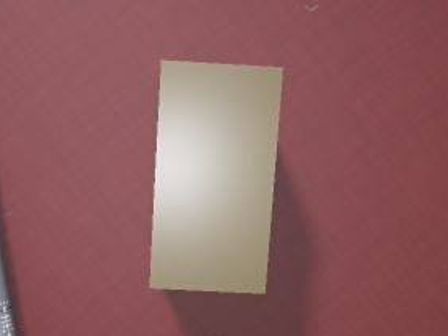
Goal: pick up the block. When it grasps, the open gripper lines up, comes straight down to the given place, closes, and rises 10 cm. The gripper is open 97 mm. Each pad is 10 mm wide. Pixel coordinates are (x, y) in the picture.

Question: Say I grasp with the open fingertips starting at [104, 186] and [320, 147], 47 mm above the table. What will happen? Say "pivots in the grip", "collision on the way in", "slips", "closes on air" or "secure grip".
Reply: secure grip
